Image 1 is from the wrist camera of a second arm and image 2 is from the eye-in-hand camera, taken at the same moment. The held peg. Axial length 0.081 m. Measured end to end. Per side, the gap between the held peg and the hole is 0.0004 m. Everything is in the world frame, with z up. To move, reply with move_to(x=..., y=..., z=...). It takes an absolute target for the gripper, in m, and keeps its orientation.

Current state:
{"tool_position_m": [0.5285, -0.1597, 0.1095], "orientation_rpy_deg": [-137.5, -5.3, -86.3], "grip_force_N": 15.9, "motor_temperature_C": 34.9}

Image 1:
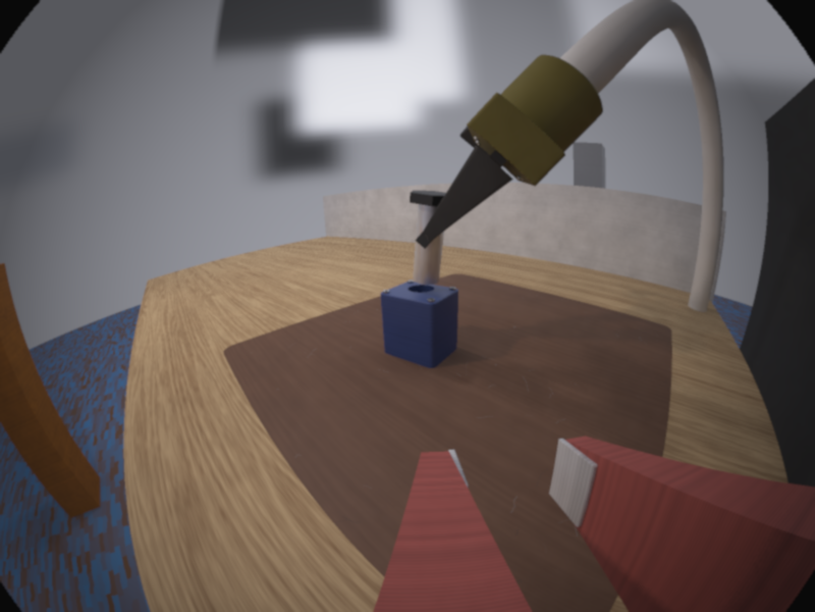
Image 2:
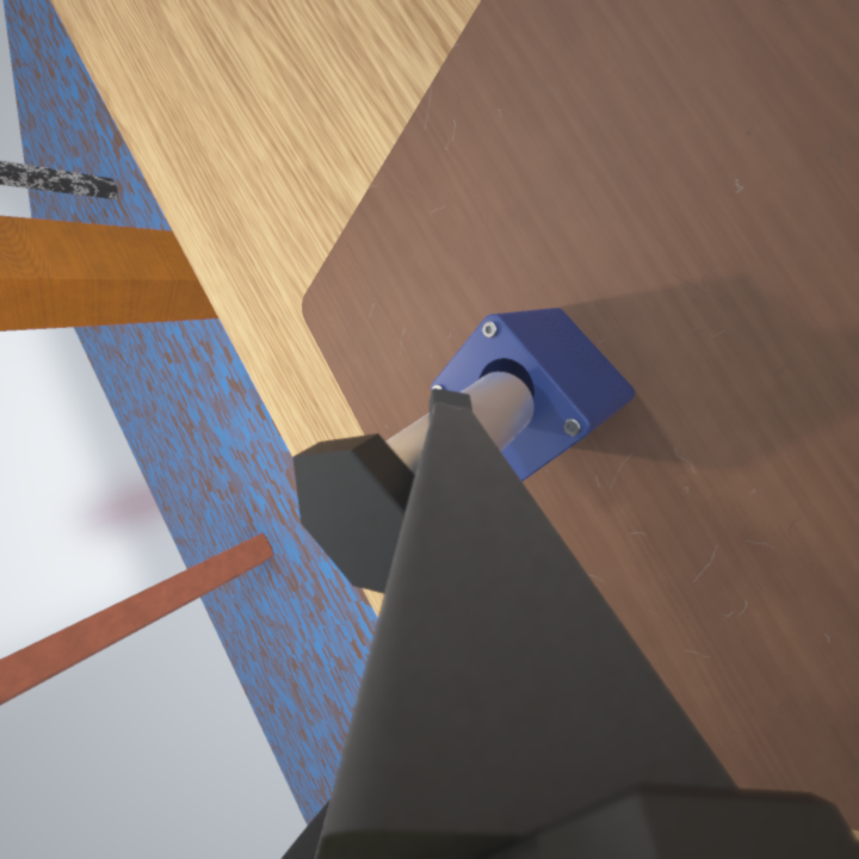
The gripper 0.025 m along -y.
move_to(x=0.5285, y=-0.1847, z=0.1095)
